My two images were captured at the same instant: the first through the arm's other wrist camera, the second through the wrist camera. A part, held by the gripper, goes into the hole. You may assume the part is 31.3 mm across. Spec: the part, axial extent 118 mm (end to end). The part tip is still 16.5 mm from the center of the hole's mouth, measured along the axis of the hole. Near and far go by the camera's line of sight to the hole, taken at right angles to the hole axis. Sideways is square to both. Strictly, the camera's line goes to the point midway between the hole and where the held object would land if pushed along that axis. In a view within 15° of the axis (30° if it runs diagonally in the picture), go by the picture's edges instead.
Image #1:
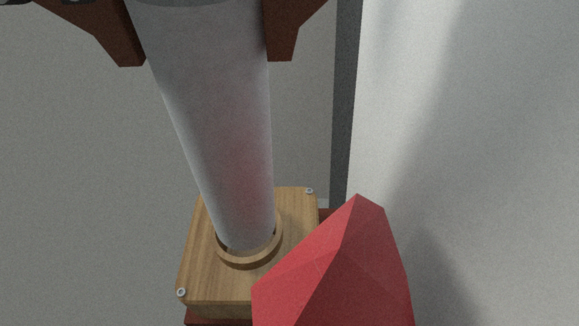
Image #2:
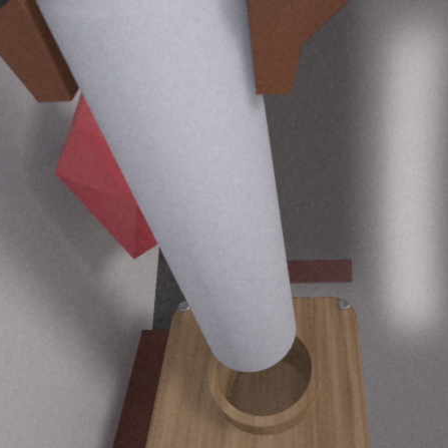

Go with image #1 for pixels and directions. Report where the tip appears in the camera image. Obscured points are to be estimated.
(246, 223)
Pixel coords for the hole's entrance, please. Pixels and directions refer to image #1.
(246, 227)
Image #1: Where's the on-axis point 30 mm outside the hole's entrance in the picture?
(237, 200)
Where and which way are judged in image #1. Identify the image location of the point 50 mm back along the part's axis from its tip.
(233, 164)
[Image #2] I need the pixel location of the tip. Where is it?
(252, 332)
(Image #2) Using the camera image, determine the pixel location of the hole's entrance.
(264, 367)
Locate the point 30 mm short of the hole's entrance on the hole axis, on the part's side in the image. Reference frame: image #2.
(256, 330)
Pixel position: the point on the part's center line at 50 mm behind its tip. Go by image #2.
(225, 245)
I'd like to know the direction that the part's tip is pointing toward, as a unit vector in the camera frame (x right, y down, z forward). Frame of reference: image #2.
[0.08, 0.63, 0.77]
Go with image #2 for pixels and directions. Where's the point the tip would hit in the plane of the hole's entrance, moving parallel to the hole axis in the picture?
(257, 352)
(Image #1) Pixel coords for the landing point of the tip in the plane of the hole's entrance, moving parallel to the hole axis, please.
(250, 237)
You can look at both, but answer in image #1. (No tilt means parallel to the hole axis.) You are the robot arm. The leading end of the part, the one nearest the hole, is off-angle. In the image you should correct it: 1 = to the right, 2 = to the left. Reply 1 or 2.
1
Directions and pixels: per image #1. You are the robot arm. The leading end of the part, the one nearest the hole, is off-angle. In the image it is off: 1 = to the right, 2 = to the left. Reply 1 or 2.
2
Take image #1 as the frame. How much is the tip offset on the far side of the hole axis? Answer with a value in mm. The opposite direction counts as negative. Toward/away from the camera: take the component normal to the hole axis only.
-6.9
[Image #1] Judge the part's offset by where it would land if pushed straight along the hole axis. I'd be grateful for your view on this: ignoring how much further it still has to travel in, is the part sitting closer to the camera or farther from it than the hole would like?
closer
